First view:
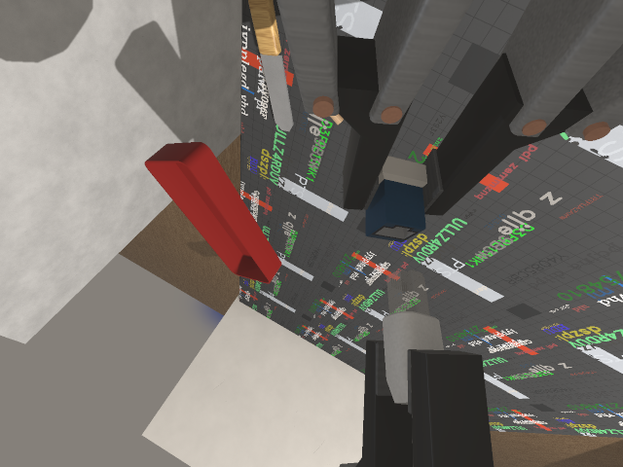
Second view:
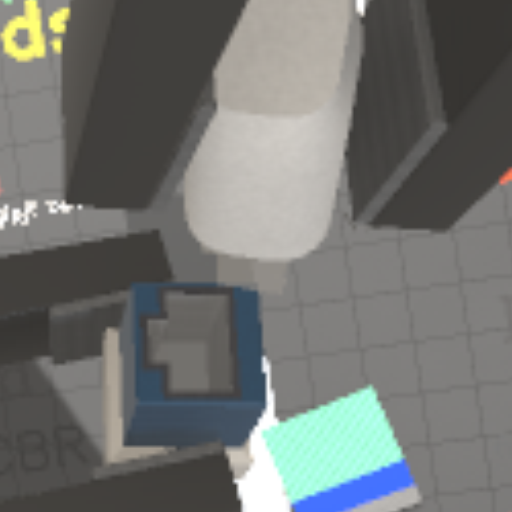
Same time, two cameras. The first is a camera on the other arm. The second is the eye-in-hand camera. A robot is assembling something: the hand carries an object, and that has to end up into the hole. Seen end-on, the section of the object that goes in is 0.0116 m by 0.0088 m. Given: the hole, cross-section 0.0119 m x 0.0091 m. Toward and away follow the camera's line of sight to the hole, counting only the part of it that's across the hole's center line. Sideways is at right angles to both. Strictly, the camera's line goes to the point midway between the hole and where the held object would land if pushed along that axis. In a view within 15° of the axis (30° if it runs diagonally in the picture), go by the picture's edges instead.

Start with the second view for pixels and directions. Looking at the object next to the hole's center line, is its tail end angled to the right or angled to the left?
left
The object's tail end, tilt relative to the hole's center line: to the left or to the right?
left
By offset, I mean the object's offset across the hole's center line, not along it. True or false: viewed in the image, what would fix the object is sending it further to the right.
False
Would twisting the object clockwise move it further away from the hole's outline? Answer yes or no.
Yes
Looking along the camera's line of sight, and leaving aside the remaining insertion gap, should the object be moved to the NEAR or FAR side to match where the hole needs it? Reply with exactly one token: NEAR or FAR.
NEAR
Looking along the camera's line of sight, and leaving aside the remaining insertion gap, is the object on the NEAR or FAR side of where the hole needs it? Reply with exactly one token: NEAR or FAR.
FAR
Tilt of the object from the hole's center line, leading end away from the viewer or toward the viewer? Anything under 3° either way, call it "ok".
away
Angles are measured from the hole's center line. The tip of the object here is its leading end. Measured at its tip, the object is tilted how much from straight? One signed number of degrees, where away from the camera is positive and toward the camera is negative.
+5.9°
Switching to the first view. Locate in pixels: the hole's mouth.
[394, 233]
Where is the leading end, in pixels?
[405, 276]
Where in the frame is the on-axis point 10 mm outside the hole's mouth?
[395, 260]
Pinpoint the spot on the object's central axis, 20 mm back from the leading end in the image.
[412, 334]
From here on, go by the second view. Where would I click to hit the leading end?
[258, 239]
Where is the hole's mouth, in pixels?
[198, 341]
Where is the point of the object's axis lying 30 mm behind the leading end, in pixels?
[270, 98]
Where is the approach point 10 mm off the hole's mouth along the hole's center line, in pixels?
[213, 307]
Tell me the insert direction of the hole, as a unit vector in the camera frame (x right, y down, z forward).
[0.05, 0.40, 0.92]
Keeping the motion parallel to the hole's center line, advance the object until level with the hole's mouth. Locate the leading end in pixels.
[236, 291]
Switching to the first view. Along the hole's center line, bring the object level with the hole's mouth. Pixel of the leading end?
[403, 240]
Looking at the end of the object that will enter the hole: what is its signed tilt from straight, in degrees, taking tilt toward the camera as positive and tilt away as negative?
-8.9°
